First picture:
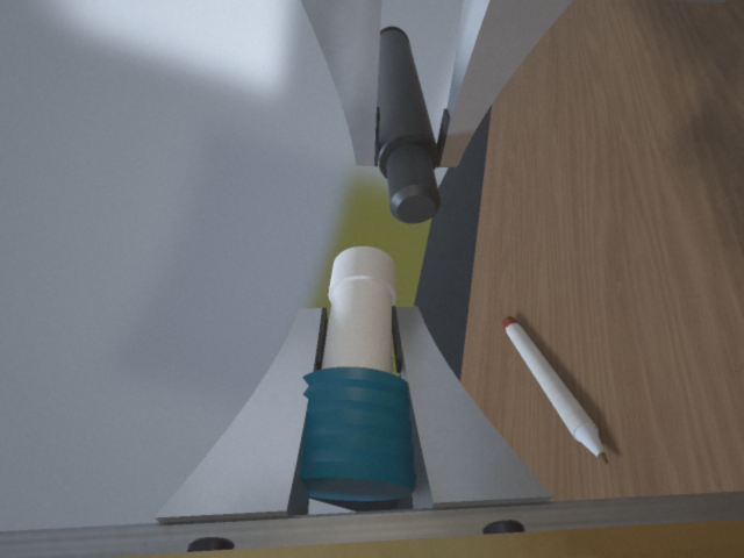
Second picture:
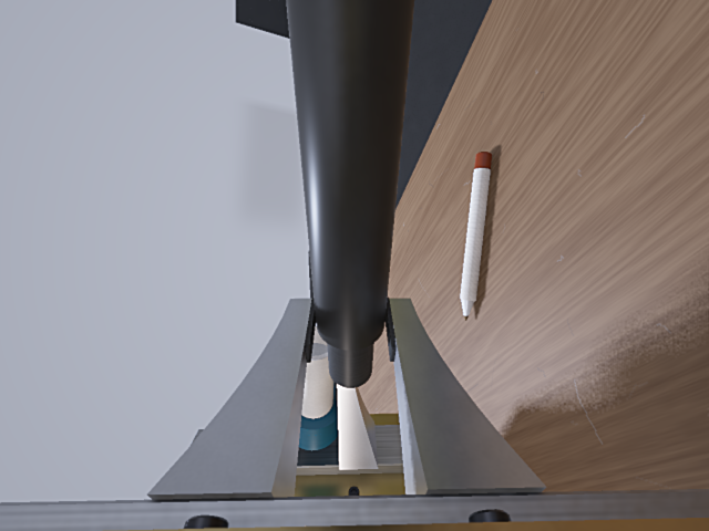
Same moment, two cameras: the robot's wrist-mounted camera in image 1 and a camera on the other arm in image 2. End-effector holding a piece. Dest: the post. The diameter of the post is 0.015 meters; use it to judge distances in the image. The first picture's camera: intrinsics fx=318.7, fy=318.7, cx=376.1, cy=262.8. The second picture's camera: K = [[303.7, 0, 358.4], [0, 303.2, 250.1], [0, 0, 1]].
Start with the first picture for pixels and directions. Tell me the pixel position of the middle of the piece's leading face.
(364, 268)
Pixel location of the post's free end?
(415, 210)
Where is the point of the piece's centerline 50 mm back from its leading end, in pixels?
(351, 440)
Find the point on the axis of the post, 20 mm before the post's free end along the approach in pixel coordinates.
(424, 263)
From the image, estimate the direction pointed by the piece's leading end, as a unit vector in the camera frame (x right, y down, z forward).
[0.03, -0.72, 0.69]
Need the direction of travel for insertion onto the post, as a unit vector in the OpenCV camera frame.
[-0.03, -0.78, 0.63]
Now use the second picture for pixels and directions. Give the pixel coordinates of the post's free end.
(350, 371)
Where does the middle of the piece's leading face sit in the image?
(314, 340)
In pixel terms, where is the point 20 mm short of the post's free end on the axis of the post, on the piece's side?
(350, 402)
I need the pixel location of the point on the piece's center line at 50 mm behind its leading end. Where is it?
(314, 413)
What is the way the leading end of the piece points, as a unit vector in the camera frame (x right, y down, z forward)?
[0.07, -0.87, -0.49]
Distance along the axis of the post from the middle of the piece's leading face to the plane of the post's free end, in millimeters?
6.6 mm
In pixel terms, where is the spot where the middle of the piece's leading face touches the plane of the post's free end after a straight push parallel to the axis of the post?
(313, 329)
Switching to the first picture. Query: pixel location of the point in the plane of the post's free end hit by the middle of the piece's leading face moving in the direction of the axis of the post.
(364, 252)
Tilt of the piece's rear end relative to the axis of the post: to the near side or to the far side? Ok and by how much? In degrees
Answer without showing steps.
Near side, 4.9 degrees
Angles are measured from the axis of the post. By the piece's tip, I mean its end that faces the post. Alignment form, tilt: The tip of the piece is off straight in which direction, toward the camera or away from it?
The tip is off straight by 4.9° away from the camera.
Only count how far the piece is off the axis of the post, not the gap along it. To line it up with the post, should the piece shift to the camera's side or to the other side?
the camera's side
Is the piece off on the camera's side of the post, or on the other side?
the other side
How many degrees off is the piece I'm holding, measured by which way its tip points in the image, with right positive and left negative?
2.9°
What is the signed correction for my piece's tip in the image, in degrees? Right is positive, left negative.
-2.9°
